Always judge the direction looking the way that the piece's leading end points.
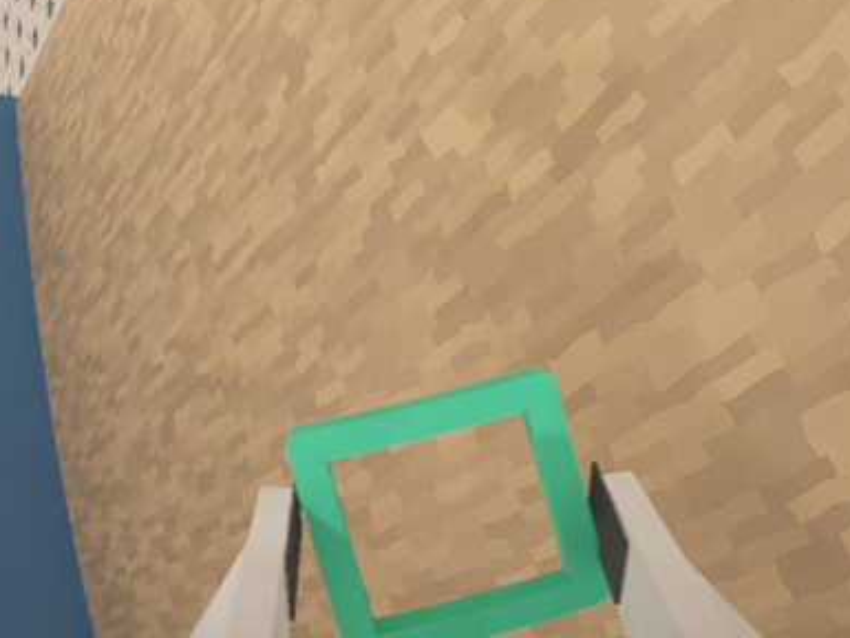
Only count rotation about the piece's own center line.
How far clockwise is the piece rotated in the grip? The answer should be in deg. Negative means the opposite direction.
-13

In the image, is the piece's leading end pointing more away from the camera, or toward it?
Away

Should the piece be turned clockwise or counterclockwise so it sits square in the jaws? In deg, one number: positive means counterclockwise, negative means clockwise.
-13
